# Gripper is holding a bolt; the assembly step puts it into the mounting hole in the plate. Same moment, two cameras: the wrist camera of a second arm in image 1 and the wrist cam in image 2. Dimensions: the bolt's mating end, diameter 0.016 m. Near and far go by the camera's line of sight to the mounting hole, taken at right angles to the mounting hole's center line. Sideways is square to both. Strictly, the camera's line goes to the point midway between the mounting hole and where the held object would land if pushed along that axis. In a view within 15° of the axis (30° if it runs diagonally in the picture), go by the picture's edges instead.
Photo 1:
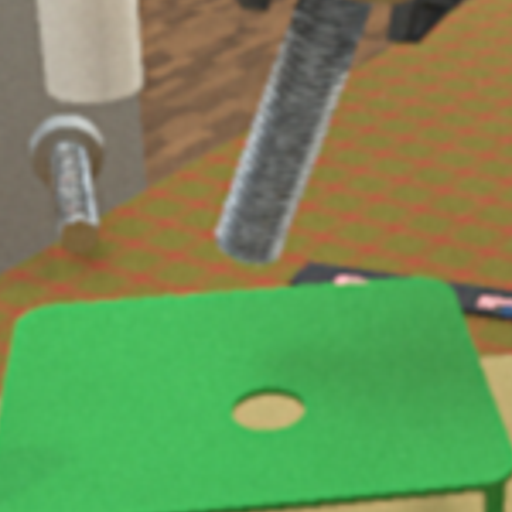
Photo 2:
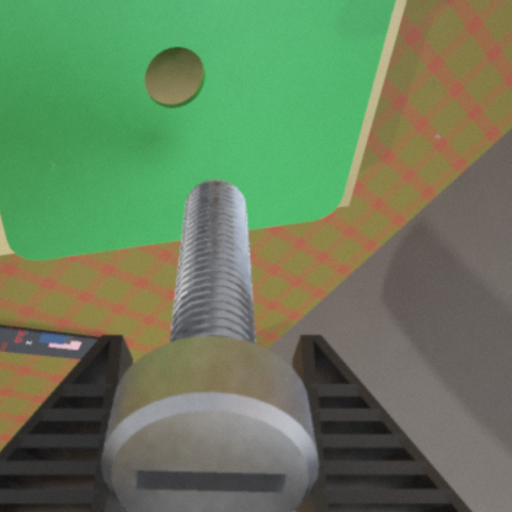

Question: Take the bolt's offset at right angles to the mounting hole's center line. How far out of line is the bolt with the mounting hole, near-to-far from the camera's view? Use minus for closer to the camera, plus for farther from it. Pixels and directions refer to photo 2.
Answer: +17.2 mm
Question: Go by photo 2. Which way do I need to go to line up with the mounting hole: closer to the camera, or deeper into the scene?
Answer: Closer to the camera.
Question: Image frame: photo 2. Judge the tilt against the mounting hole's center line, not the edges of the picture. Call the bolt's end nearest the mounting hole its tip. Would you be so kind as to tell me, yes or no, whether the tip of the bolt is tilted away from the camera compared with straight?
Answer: Yes
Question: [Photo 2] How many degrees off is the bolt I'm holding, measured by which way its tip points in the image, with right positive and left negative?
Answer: 11°
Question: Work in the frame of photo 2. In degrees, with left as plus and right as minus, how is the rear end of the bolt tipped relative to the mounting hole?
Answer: +11°
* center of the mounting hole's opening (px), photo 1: [268, 407]
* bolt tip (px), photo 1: [247, 244]
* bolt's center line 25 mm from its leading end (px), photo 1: [277, 160]
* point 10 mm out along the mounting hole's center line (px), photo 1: [266, 371]
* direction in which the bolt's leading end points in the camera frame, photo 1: [-0.32, 0.78, 0.54]
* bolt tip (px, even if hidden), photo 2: [215, 206]
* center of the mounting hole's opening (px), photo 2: [175, 78]
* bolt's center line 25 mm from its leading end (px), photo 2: [214, 254]
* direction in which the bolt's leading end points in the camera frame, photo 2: [0.00, -0.59, 0.80]
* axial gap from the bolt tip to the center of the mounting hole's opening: 33.5 mm
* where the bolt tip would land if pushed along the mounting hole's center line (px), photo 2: [182, 138]
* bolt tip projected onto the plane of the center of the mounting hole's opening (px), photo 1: [254, 366]
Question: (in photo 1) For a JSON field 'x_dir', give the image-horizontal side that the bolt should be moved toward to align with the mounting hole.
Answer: right
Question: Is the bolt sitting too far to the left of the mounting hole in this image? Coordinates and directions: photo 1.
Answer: Yes
